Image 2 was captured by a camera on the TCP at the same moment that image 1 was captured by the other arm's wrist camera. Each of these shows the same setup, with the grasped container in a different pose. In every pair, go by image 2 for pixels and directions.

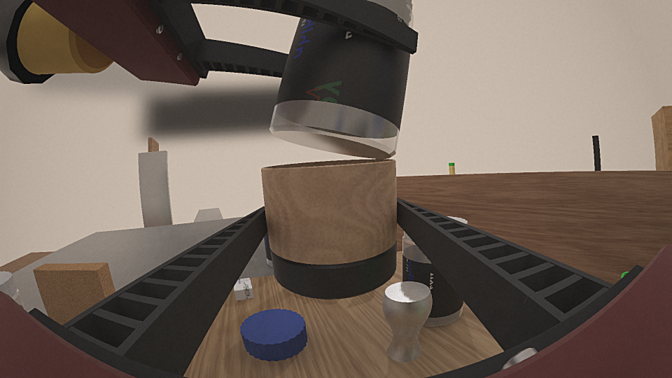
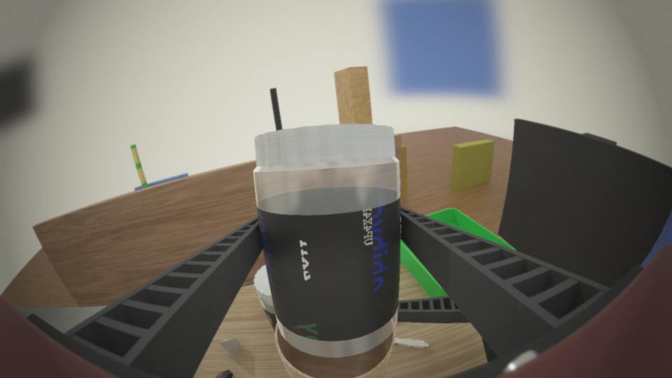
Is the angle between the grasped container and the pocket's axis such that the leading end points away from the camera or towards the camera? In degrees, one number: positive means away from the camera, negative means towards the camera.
-15
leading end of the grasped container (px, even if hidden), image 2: [337, 317]
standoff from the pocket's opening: 0.82 cm

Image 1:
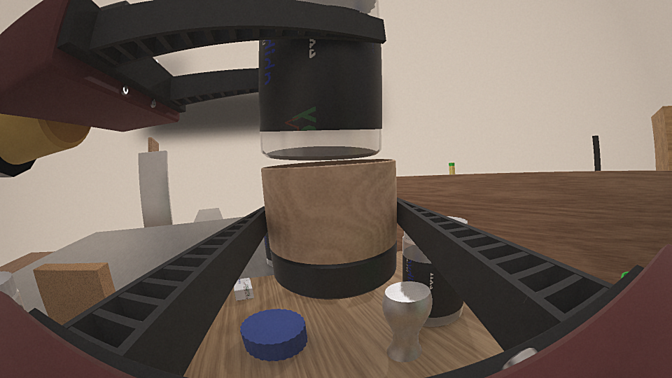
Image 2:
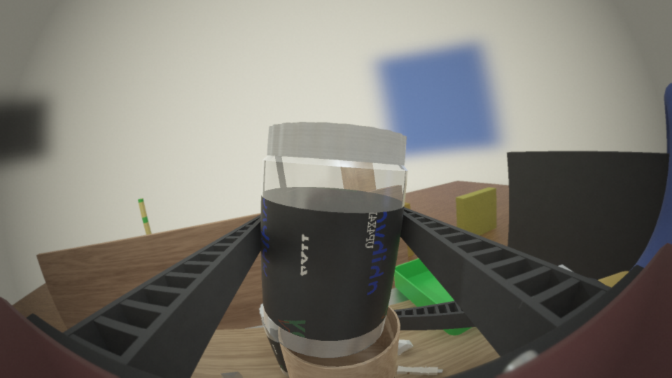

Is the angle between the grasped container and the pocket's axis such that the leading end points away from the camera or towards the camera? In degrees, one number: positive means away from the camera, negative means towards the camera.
0
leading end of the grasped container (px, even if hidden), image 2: [324, 318]
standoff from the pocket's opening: 0.59 cm
